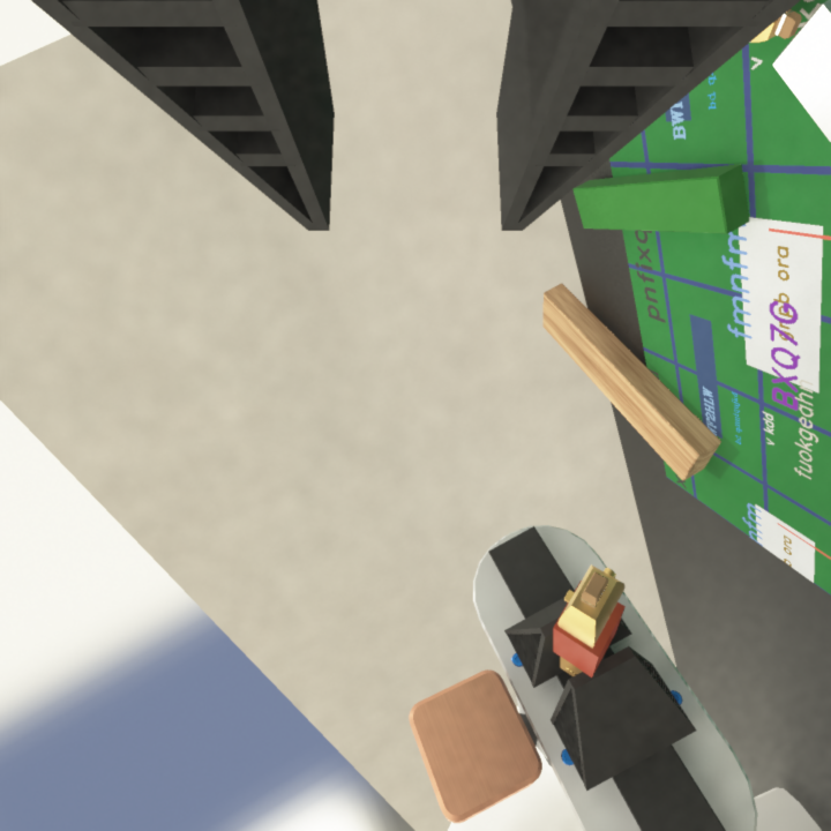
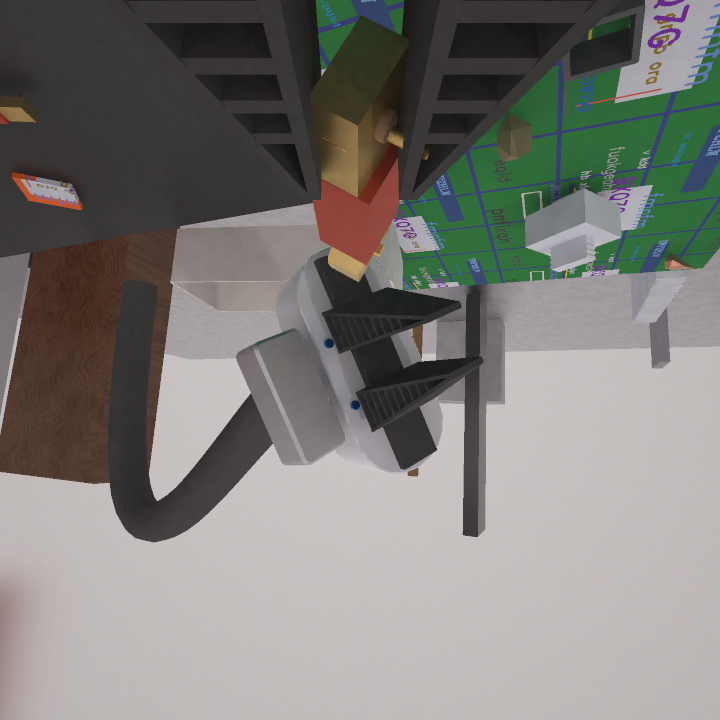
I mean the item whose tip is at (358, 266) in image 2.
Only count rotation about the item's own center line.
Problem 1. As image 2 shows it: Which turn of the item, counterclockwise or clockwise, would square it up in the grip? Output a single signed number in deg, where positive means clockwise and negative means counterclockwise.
-29
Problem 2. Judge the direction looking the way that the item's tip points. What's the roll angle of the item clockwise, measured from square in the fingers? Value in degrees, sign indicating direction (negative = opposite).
29
